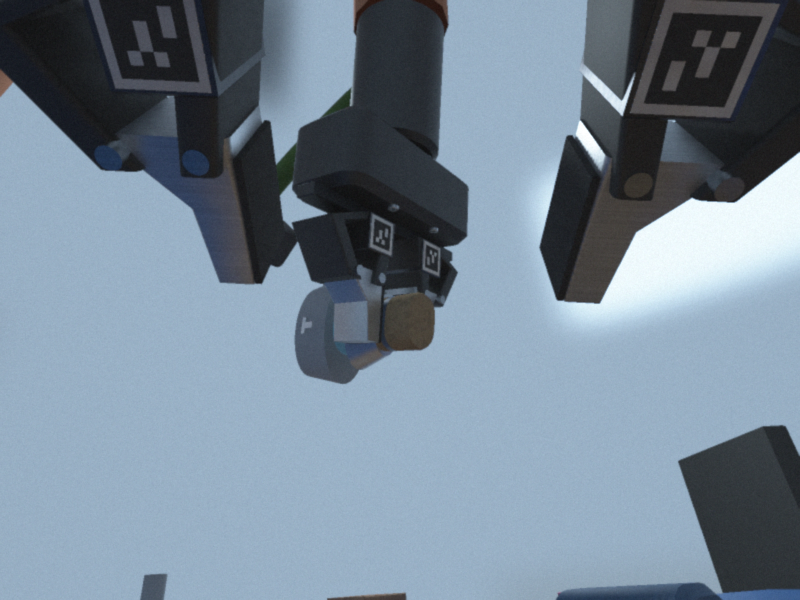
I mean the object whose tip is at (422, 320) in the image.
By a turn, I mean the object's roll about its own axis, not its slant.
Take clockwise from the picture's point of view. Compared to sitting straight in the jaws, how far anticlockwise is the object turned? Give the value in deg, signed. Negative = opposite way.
-2.6

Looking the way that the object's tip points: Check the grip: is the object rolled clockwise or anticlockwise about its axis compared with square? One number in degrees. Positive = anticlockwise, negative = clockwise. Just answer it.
+2.6
